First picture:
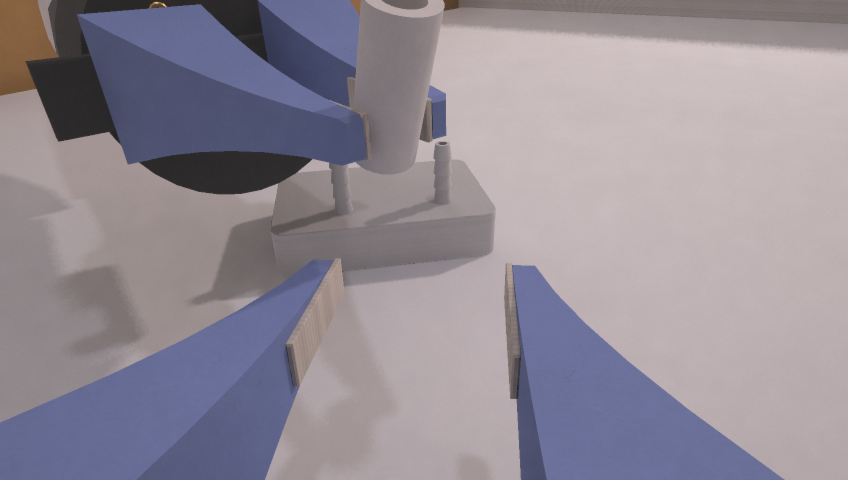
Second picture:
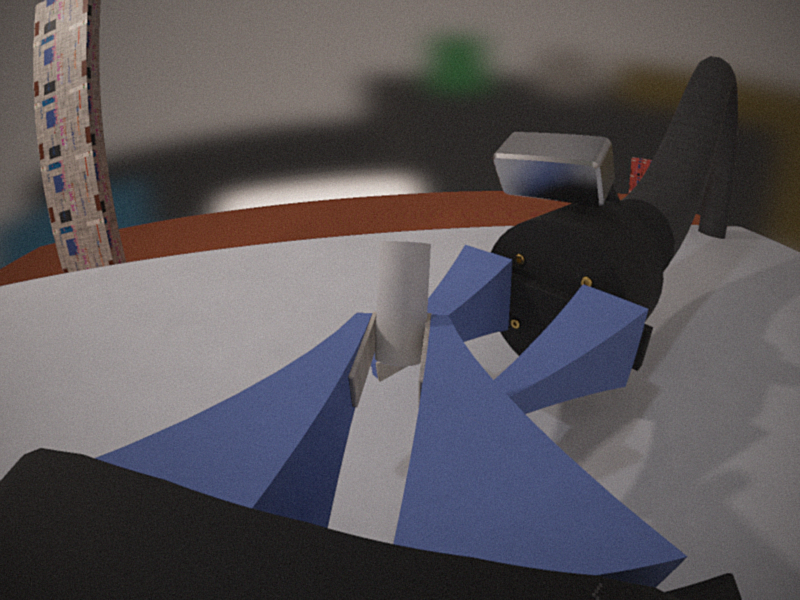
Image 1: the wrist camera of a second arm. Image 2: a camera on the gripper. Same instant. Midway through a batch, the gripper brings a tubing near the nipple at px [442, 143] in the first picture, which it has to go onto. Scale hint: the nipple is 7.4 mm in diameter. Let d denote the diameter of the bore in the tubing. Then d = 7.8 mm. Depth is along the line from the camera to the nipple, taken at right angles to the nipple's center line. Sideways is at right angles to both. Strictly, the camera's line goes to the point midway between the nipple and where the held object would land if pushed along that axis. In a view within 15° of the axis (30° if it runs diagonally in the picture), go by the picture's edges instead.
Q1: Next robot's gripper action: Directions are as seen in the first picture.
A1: Tilt the tubing's back end 10.3° left and 17.1° to the far side, pivoting on its lower end. Shift the tubing 16 mm right and 93 mm to the far side. Then guide it straight on.
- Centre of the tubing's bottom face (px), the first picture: (383, 154)
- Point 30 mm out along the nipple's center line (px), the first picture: (442, 62)
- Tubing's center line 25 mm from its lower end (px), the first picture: (399, 30)
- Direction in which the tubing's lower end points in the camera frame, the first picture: [-0.15, 0.67, 0.73]
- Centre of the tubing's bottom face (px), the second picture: (399, 359)
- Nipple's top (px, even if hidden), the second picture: (109, 561)
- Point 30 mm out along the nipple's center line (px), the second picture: (46, 490)
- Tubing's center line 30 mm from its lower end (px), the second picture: (405, 243)
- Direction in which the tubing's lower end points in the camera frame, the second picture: [-0.05, 0.99, 0.10]
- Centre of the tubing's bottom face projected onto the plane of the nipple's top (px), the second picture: (402, 441)
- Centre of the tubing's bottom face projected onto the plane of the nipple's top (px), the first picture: (391, 281)

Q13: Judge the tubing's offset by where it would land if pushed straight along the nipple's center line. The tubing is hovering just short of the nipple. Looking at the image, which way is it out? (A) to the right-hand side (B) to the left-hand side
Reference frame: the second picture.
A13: A

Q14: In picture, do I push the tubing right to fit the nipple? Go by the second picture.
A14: No
